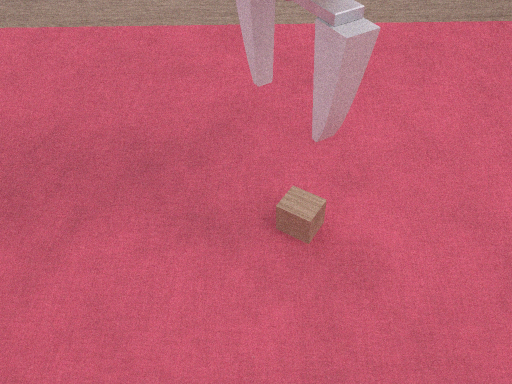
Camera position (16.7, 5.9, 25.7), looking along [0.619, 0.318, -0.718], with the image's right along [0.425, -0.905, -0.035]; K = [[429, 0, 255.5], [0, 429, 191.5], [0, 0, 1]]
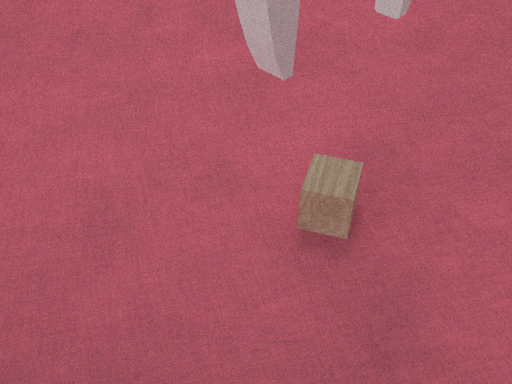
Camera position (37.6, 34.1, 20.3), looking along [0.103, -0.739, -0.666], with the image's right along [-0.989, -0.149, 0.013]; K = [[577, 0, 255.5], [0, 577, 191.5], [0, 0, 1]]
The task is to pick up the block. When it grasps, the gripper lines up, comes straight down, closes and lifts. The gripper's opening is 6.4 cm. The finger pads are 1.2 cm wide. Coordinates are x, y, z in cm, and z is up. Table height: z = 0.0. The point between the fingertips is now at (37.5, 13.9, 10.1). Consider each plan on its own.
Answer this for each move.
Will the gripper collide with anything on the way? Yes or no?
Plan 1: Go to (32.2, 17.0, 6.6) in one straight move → No
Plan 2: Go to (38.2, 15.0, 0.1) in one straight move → Yes
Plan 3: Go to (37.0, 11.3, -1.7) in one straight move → Yes
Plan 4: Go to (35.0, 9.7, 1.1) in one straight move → Yes
